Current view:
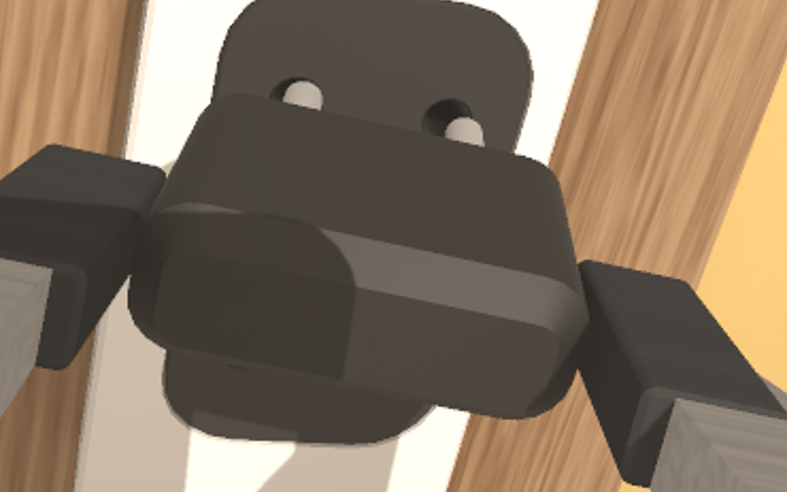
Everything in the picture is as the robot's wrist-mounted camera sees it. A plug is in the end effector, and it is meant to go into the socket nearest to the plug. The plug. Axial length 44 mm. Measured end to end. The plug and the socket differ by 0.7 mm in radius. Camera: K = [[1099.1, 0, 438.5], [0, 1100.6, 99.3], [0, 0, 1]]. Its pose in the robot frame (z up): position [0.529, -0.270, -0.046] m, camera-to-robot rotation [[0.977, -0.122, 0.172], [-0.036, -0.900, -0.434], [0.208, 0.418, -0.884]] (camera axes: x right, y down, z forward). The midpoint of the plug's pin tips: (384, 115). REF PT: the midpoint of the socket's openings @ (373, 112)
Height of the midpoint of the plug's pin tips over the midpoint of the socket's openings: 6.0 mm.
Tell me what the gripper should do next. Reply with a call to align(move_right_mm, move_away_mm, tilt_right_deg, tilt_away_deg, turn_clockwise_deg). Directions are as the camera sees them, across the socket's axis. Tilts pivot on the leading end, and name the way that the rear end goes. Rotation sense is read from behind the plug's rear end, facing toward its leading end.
align(-1.1, 2.2, 11, 6, 0)
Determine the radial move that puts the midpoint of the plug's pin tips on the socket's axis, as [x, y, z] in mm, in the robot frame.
[-0.5, -2.4, 0.0]
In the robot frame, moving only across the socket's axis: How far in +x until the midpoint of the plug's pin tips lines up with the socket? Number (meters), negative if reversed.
-0.0005
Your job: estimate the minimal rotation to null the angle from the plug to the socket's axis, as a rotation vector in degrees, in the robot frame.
[3, 12, 0]
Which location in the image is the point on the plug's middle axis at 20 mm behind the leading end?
(374, 195)
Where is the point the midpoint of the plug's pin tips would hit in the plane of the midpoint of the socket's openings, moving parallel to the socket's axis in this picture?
(376, 94)
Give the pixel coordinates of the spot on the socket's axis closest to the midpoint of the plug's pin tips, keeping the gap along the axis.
(381, 134)
